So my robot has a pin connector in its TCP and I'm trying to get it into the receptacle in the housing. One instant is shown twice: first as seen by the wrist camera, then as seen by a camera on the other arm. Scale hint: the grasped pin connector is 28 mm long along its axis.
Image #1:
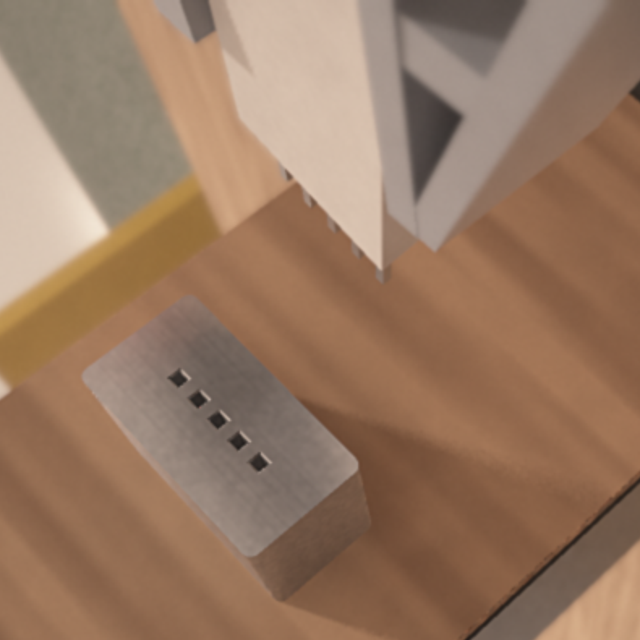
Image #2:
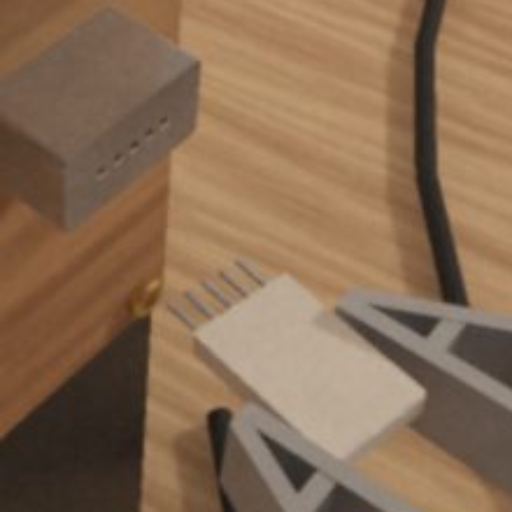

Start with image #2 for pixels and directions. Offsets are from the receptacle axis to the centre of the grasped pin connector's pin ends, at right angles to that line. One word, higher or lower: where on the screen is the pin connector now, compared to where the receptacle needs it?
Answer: lower
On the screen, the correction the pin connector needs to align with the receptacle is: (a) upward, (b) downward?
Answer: (a) upward
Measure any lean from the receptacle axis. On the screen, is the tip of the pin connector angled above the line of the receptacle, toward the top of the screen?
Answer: Yes
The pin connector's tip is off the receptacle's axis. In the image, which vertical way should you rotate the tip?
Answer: Down
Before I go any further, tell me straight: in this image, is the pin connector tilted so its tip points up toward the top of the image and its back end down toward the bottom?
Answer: Yes
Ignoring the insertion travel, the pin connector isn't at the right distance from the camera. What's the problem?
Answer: It's too far from the camera.
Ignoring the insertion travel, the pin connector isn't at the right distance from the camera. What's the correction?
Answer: Bring it closer to the camera.
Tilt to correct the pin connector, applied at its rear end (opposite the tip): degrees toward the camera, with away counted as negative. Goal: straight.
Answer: -9°
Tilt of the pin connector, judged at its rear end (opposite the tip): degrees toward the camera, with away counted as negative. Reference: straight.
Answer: 9°
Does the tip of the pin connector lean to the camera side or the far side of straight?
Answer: It leans to the far side, by 9°.
